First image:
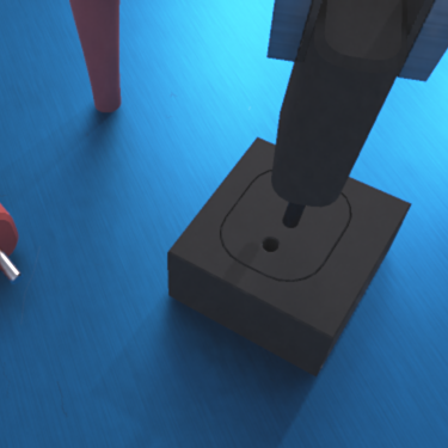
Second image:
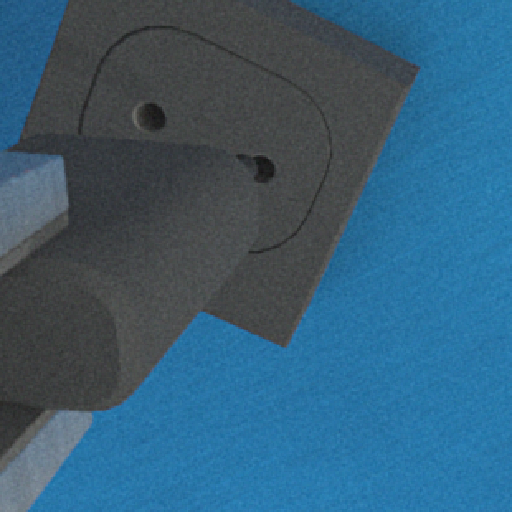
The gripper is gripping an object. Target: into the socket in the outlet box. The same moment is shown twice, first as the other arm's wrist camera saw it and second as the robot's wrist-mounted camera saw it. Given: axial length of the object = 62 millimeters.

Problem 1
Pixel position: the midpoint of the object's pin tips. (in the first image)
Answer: (293, 193)
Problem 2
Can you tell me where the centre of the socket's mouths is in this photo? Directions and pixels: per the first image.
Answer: (286, 221)
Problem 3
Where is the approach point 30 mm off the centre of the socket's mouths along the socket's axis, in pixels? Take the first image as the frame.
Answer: (303, 149)
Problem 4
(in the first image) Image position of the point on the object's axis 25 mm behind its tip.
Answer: (315, 132)
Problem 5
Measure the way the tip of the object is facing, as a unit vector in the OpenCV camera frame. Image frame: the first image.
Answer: [-0.02, 0.46, 0.89]
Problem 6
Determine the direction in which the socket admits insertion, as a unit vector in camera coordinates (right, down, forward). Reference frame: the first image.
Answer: [0.04, 0.52, 0.85]
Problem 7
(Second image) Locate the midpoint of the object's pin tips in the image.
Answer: (182, 161)
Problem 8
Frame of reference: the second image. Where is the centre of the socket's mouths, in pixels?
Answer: (205, 144)
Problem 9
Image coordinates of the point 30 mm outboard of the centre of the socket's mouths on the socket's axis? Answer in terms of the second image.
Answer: (145, 187)
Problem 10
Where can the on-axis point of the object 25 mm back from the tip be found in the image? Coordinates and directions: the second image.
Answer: (115, 214)
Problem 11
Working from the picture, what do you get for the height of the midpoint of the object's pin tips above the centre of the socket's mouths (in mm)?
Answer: 13 mm
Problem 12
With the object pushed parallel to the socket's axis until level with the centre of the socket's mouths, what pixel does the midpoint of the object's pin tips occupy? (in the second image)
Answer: (205, 144)
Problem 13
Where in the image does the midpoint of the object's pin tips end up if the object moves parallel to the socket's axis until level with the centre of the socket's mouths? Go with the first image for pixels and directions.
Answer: (286, 221)
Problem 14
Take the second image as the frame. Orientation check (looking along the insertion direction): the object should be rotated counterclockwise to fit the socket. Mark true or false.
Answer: False
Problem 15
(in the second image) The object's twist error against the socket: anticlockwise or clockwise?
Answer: The twist error is anticlockwise.
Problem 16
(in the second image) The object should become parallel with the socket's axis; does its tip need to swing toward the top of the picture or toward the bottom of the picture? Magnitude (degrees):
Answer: Down, 3.8 deg
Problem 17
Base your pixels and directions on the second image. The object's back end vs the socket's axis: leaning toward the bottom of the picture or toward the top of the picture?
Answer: Down
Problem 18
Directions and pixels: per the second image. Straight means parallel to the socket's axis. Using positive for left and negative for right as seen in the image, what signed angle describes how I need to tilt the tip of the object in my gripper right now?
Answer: 3.5°
